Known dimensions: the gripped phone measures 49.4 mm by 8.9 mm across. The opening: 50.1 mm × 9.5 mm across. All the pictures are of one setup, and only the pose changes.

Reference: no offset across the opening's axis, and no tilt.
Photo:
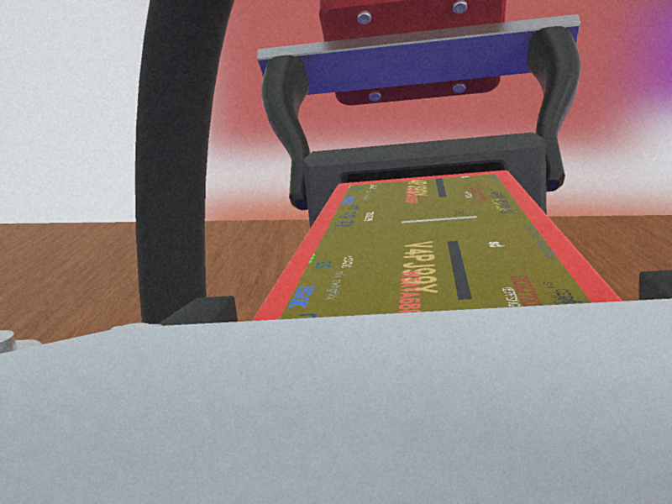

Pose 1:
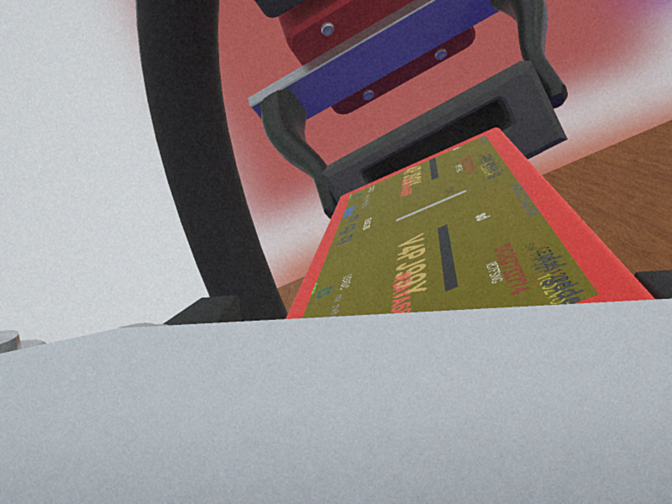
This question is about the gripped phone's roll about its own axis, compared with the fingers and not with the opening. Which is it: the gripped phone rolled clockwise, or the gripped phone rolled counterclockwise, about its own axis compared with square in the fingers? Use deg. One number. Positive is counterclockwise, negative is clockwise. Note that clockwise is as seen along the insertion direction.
20

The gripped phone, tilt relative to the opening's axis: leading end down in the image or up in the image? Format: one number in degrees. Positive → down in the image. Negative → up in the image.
-2

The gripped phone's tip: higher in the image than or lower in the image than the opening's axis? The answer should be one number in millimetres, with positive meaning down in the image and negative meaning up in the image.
5
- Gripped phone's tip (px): (422, 176)

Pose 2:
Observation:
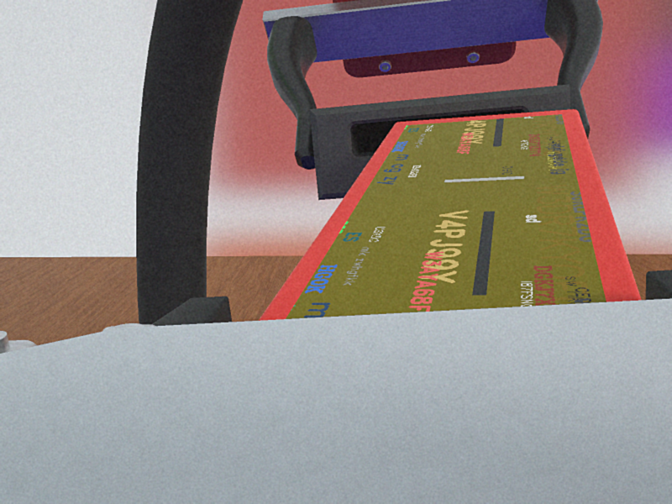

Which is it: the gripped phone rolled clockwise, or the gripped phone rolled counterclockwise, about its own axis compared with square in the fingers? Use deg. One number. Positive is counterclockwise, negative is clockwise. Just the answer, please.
1

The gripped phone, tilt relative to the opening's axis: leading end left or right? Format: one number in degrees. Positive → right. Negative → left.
8

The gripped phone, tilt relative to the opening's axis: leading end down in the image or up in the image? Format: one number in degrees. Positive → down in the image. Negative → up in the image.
-12

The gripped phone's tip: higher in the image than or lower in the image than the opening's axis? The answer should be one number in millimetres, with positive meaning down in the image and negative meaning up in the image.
-1
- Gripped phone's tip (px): (483, 131)
